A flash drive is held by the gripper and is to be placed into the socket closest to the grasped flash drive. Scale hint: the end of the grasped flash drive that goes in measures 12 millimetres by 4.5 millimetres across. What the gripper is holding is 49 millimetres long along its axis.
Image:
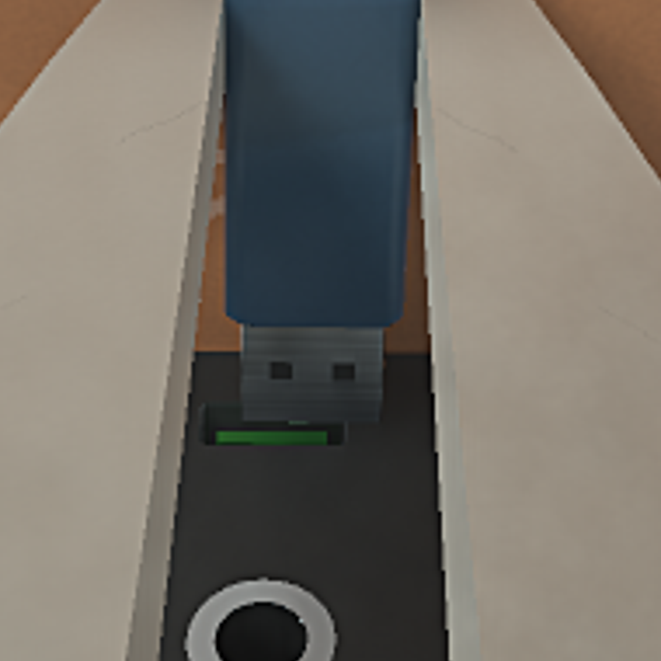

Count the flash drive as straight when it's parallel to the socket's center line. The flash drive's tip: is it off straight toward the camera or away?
Toward, by 3°.
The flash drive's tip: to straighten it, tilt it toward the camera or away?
Away, by 3°.
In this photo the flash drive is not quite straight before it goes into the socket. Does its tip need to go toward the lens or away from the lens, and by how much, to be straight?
Away from the lens, 3°
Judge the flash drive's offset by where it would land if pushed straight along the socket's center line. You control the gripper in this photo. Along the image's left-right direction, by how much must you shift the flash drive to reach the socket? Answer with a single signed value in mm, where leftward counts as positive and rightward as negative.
+3.4 mm
